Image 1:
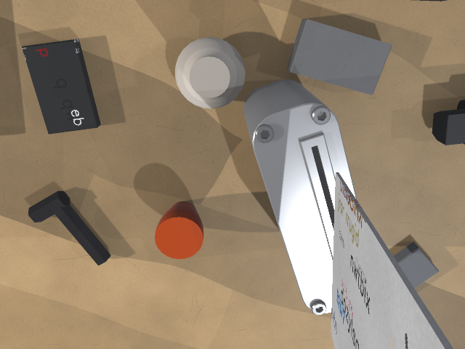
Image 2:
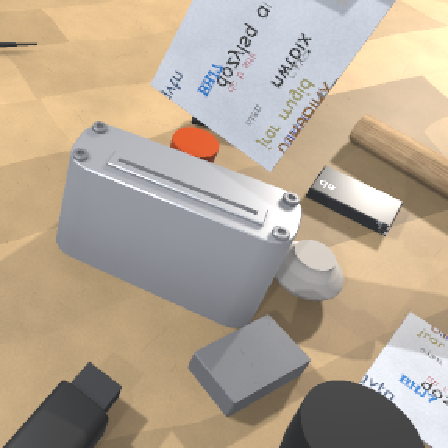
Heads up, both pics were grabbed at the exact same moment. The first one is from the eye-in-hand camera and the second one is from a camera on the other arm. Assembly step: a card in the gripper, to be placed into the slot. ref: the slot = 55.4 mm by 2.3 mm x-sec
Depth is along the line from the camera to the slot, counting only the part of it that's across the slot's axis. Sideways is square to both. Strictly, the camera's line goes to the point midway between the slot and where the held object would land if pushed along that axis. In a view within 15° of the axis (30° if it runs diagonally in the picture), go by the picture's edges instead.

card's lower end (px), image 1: (334, 254)
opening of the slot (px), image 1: (332, 212)
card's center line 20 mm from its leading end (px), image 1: (345, 287)
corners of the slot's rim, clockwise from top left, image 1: (311, 147), (317, 145), (350, 270), (344, 271)
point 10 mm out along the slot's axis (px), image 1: (339, 226)
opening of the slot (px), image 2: (185, 185)
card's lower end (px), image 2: (207, 126)
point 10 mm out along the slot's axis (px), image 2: (191, 166)
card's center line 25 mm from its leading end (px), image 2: (240, 72)
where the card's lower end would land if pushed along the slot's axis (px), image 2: (190, 176)
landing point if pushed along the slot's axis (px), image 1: (316, 217)
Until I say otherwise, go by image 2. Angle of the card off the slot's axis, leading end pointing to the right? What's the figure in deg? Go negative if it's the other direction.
-10
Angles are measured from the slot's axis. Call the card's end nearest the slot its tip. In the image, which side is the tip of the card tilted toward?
Left
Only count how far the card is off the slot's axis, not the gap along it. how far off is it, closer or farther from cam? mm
farther, 6 mm
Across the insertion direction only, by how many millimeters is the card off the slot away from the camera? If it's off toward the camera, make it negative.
+6 mm
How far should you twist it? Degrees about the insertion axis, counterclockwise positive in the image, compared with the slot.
+16
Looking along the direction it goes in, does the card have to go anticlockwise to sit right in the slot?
Yes
